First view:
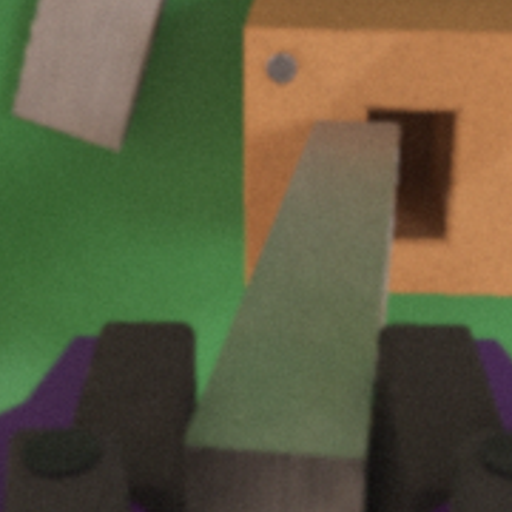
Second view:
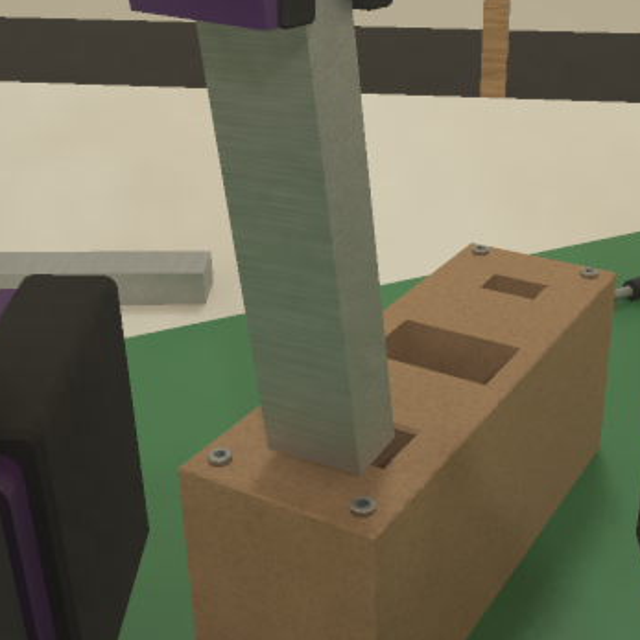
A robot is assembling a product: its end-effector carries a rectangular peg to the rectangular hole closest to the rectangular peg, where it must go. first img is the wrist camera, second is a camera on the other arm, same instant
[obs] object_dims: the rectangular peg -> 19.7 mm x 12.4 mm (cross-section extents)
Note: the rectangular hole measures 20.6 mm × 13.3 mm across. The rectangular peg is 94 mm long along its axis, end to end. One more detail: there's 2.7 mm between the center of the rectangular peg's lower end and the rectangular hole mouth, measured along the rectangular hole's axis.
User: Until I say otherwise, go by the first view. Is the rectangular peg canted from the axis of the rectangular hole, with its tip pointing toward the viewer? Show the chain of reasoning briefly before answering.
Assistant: Tip at (354, 186)
50 mm back along its center line: (325, 319)
If it were straight, that would be at (364, 339)
The difference has a component of 24.1 px toward the viewer
At about 8.18 px/mm, that's 24.1 / 8.18 = 2.9 mm
Its tail end leans asin(2.9 / 50) = 3° that way, so its tip points away from the viewer
Answer: No
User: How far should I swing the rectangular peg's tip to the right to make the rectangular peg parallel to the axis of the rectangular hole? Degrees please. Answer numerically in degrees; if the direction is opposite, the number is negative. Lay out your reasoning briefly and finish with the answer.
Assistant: Tip at (354, 186)
50 mm back along its center line: (325, 319)
If it were straight, that would be at (364, 339)
The difference has a component of 35.1 px to the left
At about 9.17 px/mm, that's 35.1 / 9.17 = 3.8 mm
Its tail end leans asin(3.8 / 50) = 4° that way, so its tip points to the right
Answer: -4
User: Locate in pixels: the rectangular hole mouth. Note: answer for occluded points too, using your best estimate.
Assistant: (407, 177)
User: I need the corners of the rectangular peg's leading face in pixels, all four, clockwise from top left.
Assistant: (315, 119), (400, 123), (391, 249), (312, 245)
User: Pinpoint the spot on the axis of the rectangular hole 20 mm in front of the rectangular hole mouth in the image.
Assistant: (417, 226)
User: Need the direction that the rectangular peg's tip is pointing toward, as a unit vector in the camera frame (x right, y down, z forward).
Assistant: [0.12, -0.42, 0.90]
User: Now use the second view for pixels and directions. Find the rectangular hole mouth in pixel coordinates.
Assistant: (352, 433)
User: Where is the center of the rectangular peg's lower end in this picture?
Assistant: (331, 442)
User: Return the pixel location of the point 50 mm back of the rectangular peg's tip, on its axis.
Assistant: (298, 192)
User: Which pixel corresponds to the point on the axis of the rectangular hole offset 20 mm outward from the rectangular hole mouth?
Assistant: (350, 341)
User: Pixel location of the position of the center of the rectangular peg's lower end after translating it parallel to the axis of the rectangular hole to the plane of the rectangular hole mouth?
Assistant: (332, 455)
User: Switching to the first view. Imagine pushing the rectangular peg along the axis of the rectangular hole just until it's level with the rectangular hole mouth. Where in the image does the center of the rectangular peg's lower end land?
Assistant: (354, 180)
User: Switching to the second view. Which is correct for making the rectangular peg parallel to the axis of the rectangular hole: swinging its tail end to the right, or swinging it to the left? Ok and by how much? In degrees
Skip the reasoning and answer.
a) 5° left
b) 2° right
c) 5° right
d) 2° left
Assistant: c
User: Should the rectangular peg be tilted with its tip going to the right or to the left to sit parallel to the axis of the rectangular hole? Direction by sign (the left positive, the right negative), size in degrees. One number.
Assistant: 5
